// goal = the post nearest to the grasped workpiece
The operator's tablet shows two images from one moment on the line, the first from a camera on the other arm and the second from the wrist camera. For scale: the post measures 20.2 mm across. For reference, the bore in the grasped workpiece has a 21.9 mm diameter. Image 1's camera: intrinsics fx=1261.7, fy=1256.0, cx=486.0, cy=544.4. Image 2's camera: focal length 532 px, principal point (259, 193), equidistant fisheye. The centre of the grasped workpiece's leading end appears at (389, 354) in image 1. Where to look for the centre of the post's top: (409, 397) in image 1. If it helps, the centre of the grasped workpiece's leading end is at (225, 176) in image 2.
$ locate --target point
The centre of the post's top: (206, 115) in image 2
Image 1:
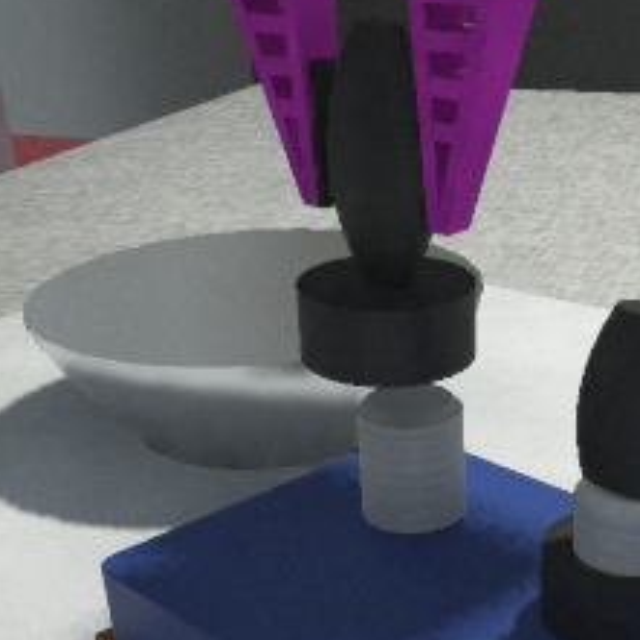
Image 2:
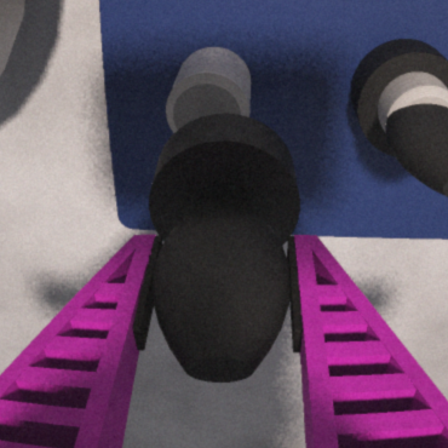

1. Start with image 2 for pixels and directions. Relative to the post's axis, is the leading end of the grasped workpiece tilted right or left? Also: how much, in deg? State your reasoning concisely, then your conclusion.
Leading end at (225, 176)
50 mm back along its center line: (219, 346)
If it were straight, that would be at (208, 346)
The difference has a component of 10.9 px right
At about 6.75 px/mm, that's 10.9 / 6.75 = 1.6 mm
Its tail end leans asin(1.6 / 50) = 2° that way, so its leading end points left
So: 2° left
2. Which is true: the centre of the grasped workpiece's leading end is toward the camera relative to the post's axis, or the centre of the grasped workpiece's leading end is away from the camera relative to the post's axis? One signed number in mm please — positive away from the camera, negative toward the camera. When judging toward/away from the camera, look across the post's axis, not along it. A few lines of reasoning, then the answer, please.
Image 2: leading end at (225, 176), post at (206, 115)
Image 1: leading end at (389, 354), post at (409, 397)
Let g be the gap along the axis, d the offset away from image 2's camera, and s the offset to the right in image 2
s ≈ 6.5 mm
In image 2 it looks 12.3 mm out along the axis: 0.41 g + 0.91 d - 0.06 s = 12.3
In image 1 it looks 7.7 mm out along the axis: 0.93 g - 0.21 d - 0.31 s = 7.7
Solving: g = 12.3 mm, d = 8.4 mm
So: 8.4
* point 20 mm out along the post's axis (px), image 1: (404, 294)
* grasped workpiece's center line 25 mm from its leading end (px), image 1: (385, 213)
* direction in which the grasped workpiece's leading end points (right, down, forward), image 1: [-0.01, 0.87, 0.50]
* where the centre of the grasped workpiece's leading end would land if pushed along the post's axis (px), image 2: (228, 150)
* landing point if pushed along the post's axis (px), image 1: (392, 419)
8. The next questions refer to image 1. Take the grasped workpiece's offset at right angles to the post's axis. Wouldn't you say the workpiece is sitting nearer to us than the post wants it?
Yes
